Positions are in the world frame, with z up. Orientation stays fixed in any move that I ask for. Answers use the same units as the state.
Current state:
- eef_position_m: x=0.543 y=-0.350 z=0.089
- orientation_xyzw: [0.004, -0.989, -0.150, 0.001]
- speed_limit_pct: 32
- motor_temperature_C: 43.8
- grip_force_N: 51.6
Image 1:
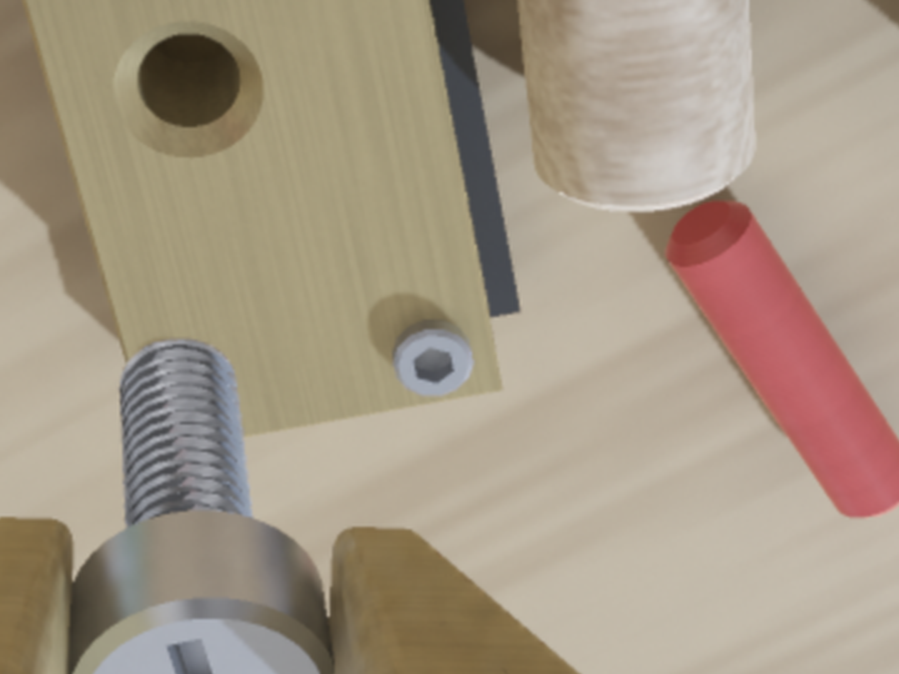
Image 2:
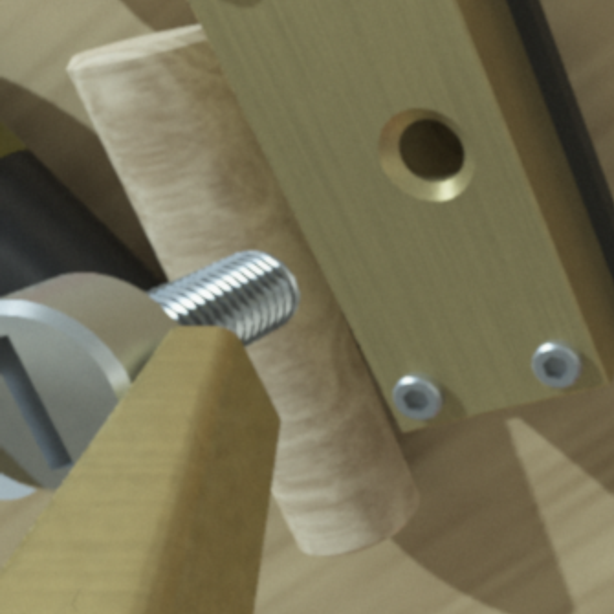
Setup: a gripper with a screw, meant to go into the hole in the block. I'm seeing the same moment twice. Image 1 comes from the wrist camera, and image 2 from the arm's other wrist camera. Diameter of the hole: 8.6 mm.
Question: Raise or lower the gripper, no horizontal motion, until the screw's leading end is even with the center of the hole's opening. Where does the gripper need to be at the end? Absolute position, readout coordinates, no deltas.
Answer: x=0.543 y=-0.350 z=0.044

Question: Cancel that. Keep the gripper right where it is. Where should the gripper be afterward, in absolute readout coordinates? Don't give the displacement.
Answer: x=0.543 y=-0.350 z=0.089
